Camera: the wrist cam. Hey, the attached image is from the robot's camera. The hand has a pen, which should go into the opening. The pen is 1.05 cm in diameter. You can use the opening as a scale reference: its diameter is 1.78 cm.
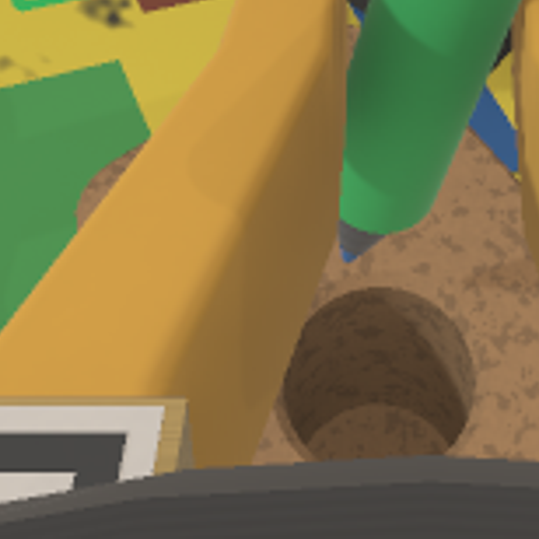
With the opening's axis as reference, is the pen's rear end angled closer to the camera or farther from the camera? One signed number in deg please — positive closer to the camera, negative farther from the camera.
0

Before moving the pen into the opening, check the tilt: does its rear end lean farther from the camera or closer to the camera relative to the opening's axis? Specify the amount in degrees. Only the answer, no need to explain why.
0°

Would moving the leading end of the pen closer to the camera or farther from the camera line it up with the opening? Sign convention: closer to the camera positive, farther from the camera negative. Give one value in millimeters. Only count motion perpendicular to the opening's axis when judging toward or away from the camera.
+7

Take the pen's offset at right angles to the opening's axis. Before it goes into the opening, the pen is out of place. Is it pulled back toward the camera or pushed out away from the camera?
Pushed out

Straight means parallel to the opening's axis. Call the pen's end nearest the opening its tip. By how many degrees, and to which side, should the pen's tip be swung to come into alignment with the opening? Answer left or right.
10 degrees, right

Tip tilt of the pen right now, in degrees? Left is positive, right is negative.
+10°

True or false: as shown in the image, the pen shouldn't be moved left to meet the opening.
True

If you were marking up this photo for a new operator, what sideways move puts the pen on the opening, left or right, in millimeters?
Right, 3 mm

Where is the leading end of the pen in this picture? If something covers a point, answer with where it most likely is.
(347, 257)

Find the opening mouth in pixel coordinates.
(379, 374)

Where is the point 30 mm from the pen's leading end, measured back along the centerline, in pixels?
(415, 76)

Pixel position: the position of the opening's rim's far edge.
(379, 281)

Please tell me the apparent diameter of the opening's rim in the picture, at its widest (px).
195 px

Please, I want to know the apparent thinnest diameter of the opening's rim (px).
192 px

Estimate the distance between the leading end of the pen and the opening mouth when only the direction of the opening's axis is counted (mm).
8 mm

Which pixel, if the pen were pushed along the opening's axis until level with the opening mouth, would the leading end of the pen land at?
(348, 299)

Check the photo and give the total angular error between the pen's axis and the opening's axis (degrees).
10°
